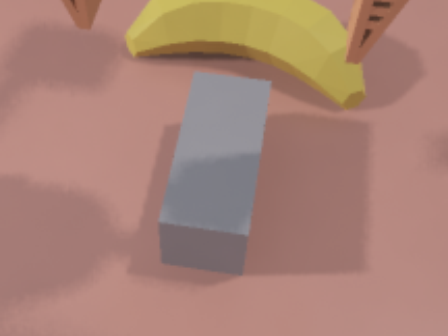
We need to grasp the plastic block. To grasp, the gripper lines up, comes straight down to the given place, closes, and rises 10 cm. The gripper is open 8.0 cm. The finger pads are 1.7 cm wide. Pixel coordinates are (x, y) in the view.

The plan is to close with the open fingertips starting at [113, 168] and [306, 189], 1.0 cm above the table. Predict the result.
It's held firmly, and lifts cleanly.
